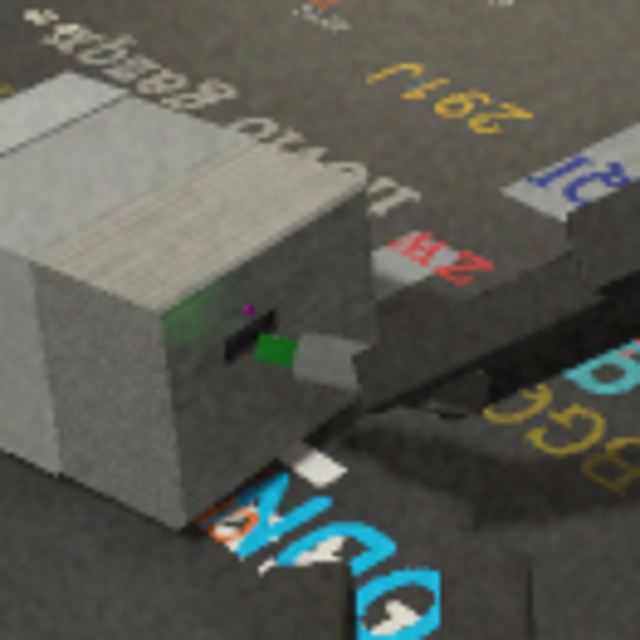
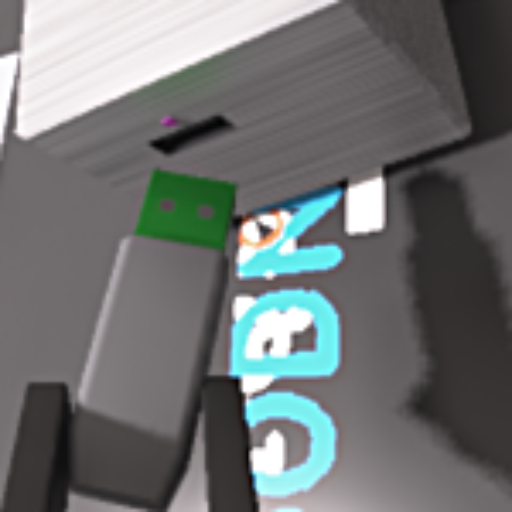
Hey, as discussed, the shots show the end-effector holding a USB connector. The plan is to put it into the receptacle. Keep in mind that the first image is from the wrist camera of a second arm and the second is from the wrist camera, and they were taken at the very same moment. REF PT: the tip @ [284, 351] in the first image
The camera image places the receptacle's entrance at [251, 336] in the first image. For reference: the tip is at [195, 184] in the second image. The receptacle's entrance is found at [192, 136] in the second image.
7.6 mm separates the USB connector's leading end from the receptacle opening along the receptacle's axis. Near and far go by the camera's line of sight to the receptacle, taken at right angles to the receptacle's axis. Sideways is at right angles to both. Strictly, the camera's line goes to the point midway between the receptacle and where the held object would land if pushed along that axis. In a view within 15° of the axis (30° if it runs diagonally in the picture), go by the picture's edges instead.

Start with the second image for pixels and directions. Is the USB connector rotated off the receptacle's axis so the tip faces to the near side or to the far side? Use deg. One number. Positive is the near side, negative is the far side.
-8
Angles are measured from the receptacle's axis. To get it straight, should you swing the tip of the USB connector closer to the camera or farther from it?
closer
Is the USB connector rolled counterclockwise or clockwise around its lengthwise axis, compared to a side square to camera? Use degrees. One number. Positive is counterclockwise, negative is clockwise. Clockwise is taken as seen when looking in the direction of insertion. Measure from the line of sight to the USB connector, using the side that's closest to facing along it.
9
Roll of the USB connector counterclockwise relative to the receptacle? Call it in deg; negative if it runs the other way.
-34
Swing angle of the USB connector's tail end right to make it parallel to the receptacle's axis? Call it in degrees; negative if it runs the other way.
15
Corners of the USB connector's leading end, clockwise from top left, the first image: [259, 332], [314, 343], [308, 369], [252, 359]
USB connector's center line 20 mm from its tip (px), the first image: [357, 367]
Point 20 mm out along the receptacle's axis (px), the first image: [338, 372]
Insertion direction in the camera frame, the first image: [-0.85, -0.22, 0.48]
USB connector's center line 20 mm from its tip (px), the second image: [163, 309]
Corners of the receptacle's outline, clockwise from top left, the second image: [146, 143], [218, 113], [239, 128], [167, 156]
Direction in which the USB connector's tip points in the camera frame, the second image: [0.16, -0.77, 0.62]
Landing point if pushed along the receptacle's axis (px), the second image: [192, 136]
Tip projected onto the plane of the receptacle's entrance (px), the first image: [251, 337]
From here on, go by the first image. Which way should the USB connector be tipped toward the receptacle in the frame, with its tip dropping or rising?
rising
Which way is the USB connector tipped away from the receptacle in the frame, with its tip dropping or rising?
dropping
